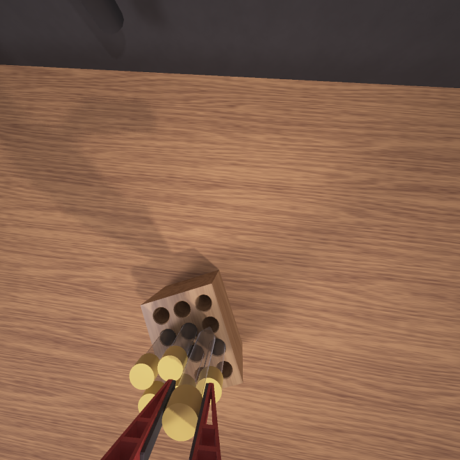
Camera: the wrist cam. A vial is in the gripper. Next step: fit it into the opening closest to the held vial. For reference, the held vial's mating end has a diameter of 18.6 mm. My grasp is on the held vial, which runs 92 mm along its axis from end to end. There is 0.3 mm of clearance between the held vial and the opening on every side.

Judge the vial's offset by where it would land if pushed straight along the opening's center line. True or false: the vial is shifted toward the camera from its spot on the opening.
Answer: False
